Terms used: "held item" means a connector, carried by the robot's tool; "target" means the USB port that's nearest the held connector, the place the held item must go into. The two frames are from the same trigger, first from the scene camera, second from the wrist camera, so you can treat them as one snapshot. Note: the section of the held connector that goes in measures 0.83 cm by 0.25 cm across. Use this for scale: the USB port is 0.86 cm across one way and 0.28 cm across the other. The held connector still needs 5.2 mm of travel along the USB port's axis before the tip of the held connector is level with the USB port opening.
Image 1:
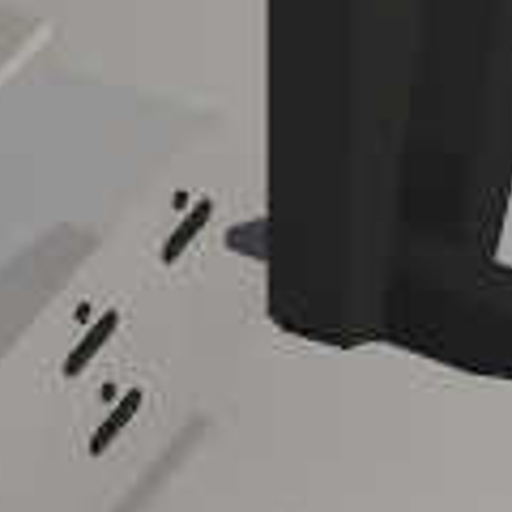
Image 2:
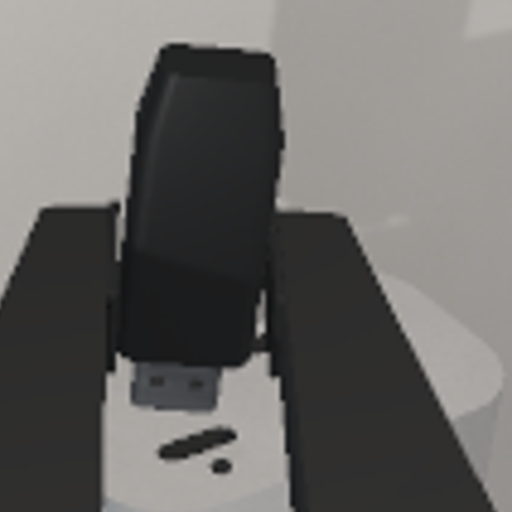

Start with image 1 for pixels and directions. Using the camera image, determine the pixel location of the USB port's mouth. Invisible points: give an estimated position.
[187, 230]

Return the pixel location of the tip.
[249, 231]

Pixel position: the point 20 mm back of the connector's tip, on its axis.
[418, 293]

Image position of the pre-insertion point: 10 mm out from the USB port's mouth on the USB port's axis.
[273, 258]

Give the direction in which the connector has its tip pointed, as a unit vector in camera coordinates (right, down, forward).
[-0.86, -0.32, 0.40]

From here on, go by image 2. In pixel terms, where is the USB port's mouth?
[196, 443]

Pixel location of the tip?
[173, 404]

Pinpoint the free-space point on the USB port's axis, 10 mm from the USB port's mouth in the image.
[205, 359]

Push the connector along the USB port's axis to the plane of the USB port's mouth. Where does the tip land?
[169, 448]

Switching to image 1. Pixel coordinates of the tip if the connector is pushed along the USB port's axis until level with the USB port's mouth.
[204, 217]

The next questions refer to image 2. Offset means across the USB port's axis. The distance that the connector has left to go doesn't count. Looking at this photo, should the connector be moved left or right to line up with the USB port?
It should be moved right.

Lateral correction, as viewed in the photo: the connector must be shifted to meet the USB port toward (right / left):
Right

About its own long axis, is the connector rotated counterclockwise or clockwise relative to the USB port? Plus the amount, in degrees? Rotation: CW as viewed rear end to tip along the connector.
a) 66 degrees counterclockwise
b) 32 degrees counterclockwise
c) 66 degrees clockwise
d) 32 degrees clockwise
d

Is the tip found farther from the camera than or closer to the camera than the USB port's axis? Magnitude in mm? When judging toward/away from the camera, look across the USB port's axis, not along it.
1.1 mm closer

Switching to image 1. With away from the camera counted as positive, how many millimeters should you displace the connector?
-2.2 mm

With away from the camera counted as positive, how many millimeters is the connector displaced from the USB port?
2.2 mm

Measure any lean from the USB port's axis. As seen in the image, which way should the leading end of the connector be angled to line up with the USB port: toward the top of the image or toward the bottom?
bottom

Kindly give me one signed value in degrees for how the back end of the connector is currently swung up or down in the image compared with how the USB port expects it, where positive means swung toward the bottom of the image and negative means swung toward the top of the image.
+2°
